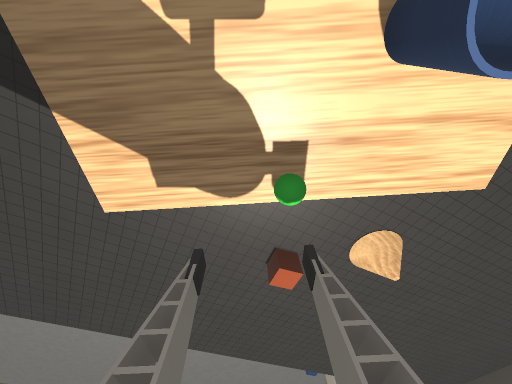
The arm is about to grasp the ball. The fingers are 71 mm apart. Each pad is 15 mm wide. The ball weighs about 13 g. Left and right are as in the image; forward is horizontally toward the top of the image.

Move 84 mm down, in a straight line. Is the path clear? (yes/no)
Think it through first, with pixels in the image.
Path of the gripper's tip: (254, 255) to (252, 196)
Height above the table: 100 mm to 15 mm
After 67 mm, a finger hits the ball at (293, 197).
Answer: no

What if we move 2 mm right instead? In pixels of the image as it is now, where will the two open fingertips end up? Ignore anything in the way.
(207, 257) and (306, 253)

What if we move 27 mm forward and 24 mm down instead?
(206, 207) and (299, 204)

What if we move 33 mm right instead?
(250, 256) and (347, 252)

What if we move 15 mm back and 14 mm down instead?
(210, 256) and (296, 253)

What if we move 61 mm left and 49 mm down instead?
(148, 217) and (225, 215)

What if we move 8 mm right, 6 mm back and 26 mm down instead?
(220, 238) and (303, 235)

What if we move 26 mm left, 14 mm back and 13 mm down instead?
(177, 257) and (265, 254)
